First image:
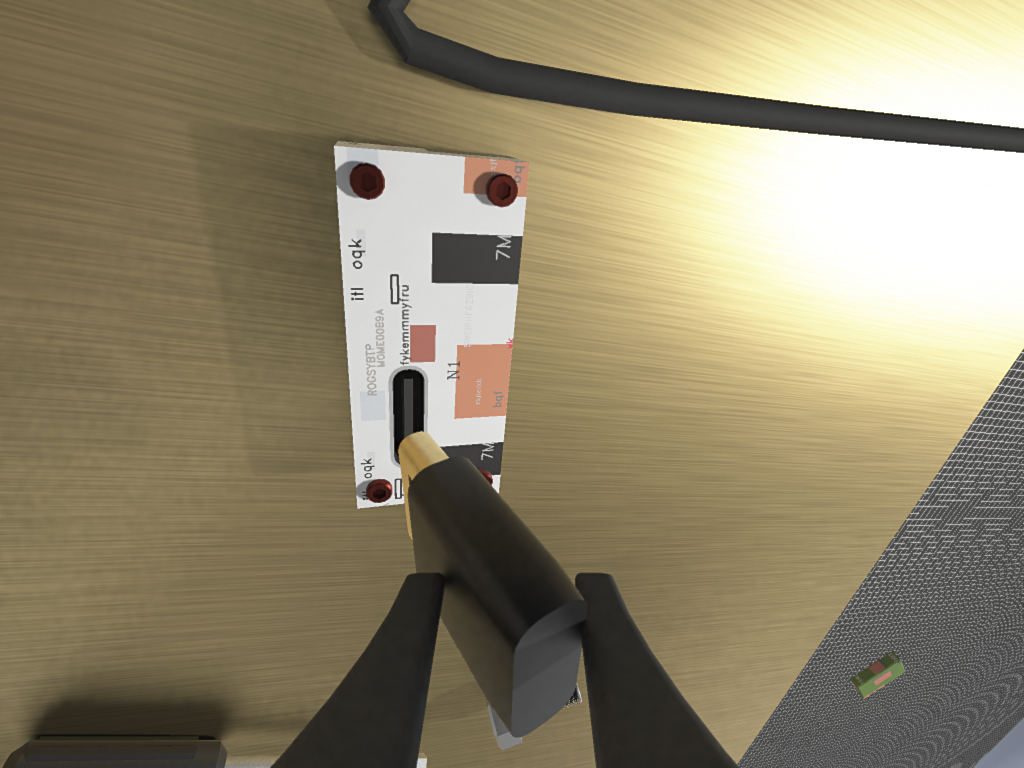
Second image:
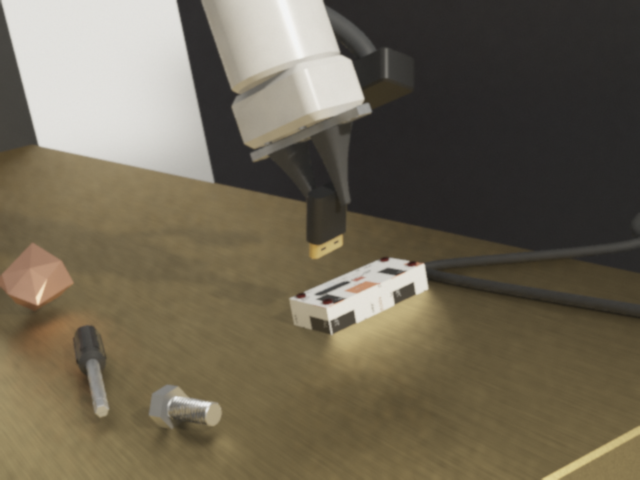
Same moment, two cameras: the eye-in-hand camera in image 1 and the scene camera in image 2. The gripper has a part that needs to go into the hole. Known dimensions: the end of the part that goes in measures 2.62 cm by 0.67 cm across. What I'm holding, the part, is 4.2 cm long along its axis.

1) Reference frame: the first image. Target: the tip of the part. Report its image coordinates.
(419, 486)
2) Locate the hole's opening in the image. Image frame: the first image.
(408, 419)
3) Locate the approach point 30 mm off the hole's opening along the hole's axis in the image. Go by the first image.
(421, 503)
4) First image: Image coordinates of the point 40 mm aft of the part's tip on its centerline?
(537, 657)
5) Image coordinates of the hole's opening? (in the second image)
(332, 288)
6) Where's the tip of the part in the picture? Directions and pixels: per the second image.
(325, 250)
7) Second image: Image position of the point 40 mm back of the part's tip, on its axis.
(327, 193)
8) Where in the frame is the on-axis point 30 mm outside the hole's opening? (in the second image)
(324, 243)
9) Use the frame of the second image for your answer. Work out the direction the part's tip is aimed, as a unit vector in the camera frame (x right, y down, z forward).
[-0.01, 0.86, 0.50]
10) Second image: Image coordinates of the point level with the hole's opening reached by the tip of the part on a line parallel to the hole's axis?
(332, 288)
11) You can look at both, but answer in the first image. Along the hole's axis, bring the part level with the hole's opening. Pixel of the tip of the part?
(409, 419)
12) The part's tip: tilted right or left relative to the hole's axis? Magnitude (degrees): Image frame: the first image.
left, 18°
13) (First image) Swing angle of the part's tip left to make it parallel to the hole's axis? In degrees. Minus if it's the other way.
-18
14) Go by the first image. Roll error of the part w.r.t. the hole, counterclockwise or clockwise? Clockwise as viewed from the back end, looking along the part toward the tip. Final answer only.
counterclockwise
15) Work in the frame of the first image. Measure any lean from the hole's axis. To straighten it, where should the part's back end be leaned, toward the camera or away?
It should be leaned toward the camera.
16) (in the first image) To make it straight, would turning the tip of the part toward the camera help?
No
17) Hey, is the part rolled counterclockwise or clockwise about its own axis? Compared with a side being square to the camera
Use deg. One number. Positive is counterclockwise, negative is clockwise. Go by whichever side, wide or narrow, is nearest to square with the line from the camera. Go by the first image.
-21
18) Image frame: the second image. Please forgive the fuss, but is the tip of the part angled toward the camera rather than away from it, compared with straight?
No
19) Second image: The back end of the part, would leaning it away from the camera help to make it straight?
Yes
